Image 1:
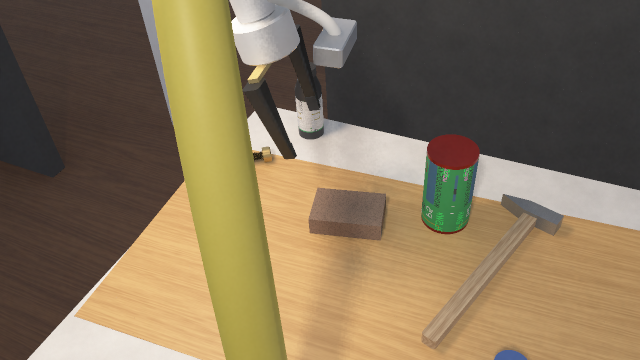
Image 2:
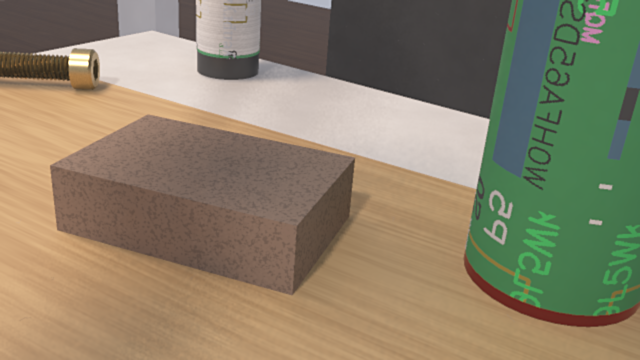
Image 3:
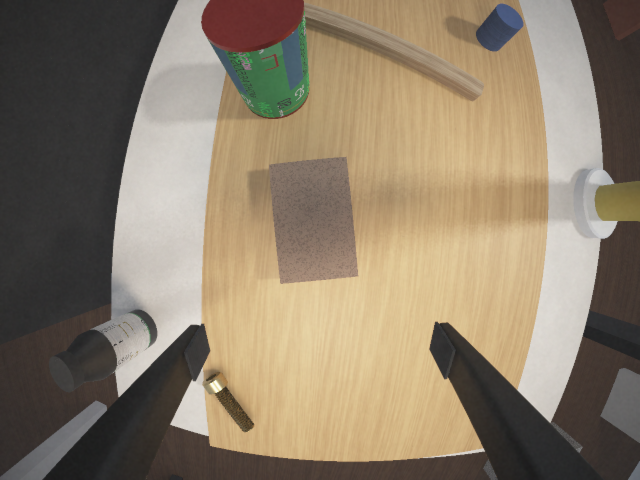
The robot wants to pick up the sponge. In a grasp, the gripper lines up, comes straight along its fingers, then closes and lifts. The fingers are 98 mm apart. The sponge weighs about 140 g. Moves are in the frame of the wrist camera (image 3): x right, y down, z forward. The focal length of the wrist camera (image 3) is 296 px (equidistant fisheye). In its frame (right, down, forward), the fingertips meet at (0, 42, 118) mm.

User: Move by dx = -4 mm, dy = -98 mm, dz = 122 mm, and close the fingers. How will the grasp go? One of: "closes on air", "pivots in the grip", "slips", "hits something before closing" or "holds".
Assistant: holds

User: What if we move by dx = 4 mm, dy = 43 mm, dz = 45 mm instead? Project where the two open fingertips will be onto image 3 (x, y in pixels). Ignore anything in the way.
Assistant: (246, 379) and (405, 376)
